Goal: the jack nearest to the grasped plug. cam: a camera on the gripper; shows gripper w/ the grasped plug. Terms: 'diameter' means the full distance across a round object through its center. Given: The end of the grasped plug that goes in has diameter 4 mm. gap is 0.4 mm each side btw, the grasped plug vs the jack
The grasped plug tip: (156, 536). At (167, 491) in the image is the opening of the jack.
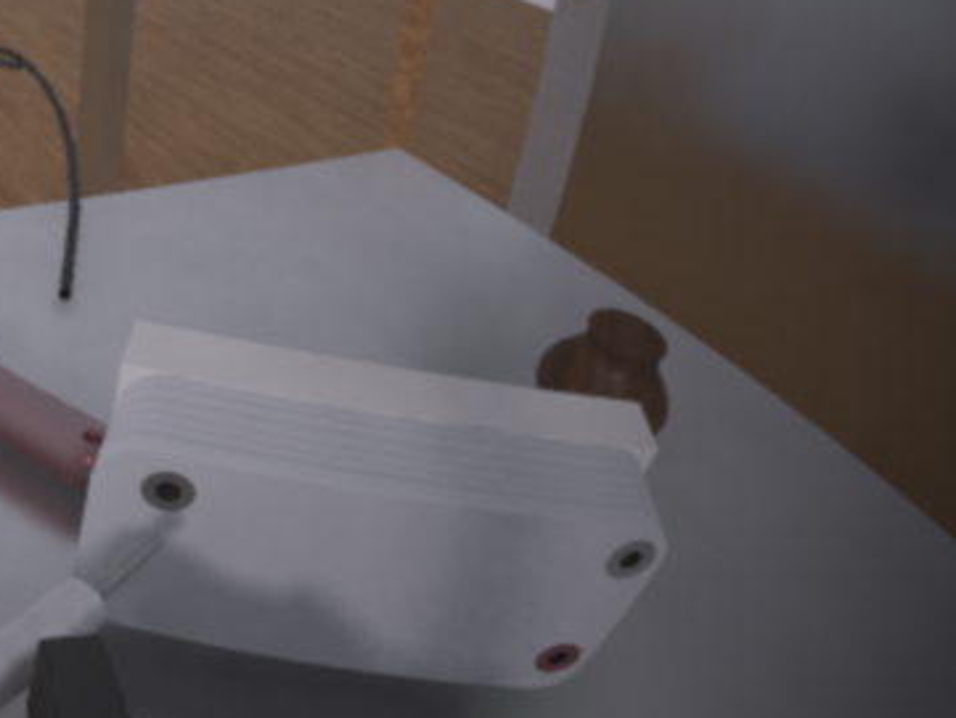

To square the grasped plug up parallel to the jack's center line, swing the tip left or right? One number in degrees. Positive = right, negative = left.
-26
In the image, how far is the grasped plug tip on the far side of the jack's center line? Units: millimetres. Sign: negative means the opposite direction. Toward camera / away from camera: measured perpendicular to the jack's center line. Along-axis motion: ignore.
0.3
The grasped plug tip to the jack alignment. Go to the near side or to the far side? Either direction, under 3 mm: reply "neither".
neither
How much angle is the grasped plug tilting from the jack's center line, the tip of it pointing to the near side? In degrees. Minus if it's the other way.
0
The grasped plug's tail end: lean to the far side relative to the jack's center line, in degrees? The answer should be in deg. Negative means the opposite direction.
0
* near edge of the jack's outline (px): (170, 482)
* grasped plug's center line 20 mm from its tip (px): (73, 609)
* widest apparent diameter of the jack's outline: 28 px
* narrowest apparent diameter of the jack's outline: 19 px
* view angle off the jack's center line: 45°
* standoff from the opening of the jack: 10.2 mm
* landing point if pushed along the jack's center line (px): (167, 492)
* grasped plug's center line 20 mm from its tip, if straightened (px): (128, 633)
